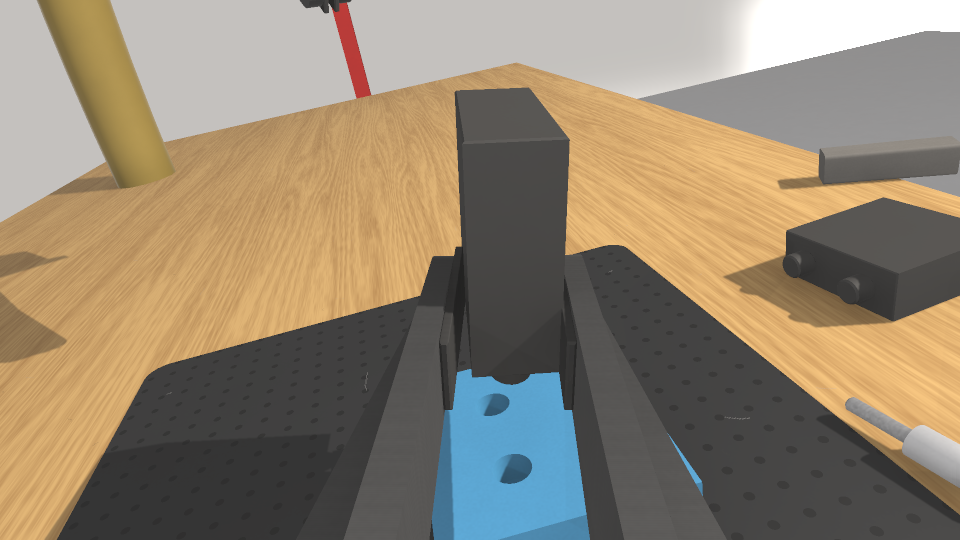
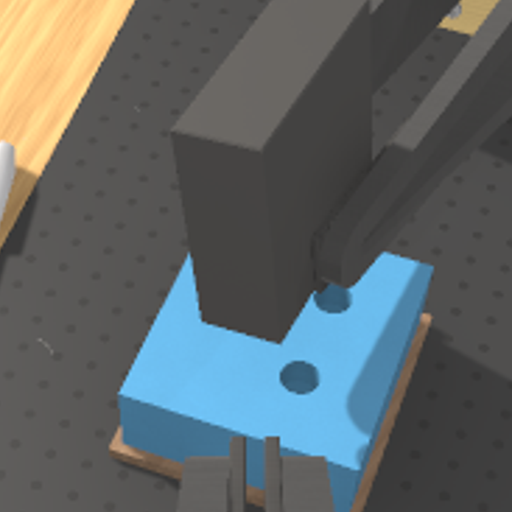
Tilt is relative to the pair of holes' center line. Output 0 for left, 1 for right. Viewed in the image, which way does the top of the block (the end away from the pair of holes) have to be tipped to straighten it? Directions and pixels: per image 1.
0
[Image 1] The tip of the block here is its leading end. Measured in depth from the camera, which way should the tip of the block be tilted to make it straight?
Toward the camera
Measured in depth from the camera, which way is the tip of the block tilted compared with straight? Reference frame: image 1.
Away from the camera
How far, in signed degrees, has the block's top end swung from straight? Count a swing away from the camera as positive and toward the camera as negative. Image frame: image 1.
-3°
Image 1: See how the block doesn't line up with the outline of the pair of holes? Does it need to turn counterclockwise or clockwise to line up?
counterclockwise
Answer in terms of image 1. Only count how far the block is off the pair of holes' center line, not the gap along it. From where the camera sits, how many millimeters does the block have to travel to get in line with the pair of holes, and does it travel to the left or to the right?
5.6 mm, to the left
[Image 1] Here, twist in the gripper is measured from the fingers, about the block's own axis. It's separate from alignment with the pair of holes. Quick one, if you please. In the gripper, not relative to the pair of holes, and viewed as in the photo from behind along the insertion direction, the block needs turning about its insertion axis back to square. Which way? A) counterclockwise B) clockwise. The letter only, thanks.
B
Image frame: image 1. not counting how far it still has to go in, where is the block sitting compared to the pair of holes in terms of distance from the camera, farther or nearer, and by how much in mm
farther, 6.0 mm
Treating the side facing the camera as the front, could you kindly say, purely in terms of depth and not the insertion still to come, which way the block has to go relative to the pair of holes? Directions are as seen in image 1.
Toward the front
